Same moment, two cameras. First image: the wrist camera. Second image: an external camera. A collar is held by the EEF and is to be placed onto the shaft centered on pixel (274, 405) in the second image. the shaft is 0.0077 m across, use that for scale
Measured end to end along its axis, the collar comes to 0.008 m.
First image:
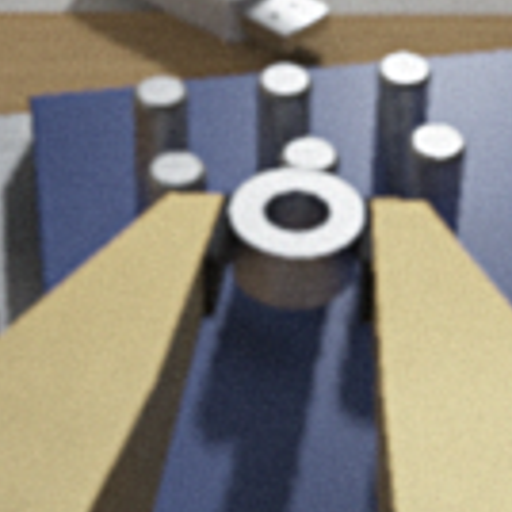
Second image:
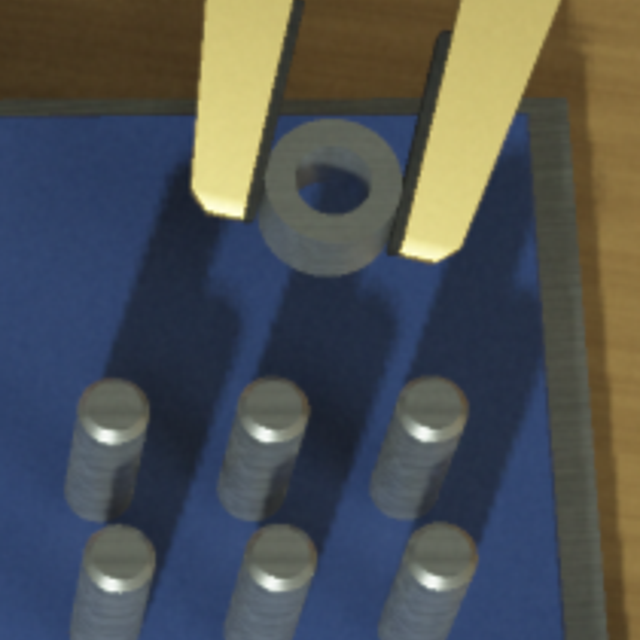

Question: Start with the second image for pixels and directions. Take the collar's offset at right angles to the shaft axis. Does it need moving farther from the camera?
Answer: No.
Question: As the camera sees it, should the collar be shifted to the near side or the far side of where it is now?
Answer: the near side
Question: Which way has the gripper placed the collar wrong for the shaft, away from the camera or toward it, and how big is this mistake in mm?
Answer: Away from the camera, 22.7 mm.
